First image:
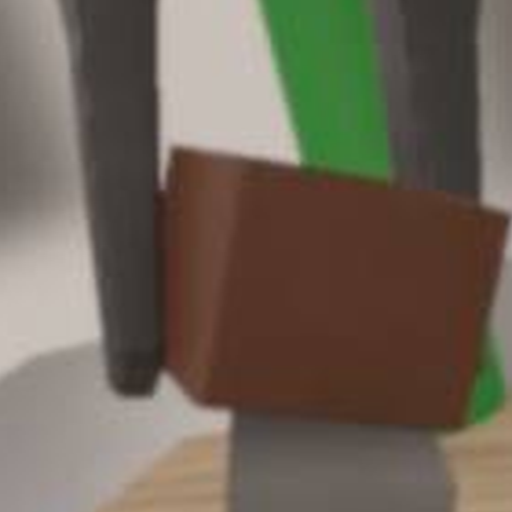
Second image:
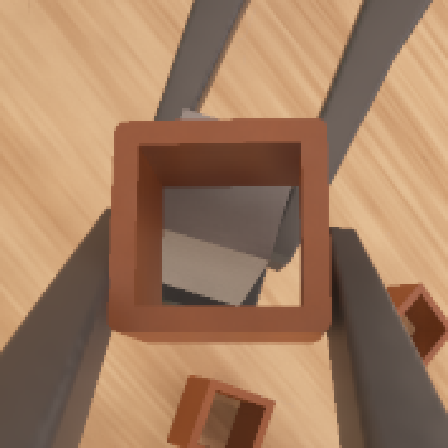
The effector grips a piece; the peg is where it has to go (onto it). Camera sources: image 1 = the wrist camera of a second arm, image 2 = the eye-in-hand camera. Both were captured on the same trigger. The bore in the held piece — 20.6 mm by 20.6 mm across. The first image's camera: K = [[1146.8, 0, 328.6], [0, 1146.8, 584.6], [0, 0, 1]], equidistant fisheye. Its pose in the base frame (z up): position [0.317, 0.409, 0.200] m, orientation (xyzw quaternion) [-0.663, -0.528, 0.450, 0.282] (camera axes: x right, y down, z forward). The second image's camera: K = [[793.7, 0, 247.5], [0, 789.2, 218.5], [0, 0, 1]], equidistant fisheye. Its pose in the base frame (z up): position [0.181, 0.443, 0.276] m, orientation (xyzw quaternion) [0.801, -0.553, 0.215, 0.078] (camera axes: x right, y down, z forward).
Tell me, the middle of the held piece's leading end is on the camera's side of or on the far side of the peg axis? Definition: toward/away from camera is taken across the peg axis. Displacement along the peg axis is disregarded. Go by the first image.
far side
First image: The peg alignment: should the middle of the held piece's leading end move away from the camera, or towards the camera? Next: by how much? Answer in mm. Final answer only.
towards, 10.8 mm
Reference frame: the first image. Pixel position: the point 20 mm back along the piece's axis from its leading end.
(329,188)
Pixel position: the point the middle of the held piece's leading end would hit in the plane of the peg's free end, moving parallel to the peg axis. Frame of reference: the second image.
(229,256)
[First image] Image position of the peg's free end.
(335,443)
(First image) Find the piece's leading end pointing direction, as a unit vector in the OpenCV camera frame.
[-0.19, 0.91, 0.37]
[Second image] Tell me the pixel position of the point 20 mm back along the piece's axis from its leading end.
(219,225)
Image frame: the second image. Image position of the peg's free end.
(225,182)
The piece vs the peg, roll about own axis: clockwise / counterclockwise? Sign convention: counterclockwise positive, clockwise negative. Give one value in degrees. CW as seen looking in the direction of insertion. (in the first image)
16
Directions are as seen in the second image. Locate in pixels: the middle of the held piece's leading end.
(230,253)
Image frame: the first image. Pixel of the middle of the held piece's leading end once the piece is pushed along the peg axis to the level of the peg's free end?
(290,405)
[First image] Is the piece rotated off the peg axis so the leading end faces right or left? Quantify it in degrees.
left, 7 degrees
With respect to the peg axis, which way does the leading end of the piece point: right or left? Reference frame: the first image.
left
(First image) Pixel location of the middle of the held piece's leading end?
(291,383)
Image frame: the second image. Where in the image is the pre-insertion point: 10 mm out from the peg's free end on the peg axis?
(230,163)
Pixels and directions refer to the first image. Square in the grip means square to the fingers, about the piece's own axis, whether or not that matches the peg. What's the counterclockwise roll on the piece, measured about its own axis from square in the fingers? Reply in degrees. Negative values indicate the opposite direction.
5
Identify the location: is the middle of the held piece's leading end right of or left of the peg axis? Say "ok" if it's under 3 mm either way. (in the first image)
left
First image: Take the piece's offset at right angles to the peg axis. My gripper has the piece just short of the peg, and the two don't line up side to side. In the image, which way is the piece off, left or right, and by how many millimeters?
Left, 4.6 mm
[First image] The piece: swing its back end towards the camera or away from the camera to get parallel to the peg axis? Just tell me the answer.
towards
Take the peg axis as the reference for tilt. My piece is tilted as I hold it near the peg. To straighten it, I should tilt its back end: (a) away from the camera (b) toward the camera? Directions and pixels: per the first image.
b
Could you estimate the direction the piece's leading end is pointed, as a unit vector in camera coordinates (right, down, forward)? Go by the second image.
[0.05, 0.22, 0.98]
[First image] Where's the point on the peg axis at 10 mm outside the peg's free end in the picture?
(342,338)
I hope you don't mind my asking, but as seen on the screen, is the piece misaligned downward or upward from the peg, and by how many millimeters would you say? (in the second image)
Downward, 11.7 mm
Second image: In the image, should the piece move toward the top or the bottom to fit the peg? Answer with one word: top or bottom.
top
